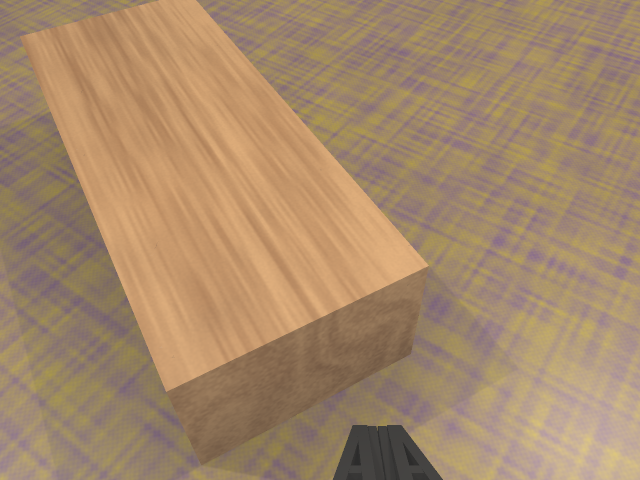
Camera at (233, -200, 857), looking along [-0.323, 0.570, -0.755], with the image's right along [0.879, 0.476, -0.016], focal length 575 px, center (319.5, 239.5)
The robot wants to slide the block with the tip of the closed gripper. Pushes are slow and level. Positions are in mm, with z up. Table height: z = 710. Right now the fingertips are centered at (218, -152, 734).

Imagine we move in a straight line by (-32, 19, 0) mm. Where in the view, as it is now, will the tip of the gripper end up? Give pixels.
(292, 315)

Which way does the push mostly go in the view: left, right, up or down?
up

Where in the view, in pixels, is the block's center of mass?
(194, 178)

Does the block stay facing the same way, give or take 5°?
Yes
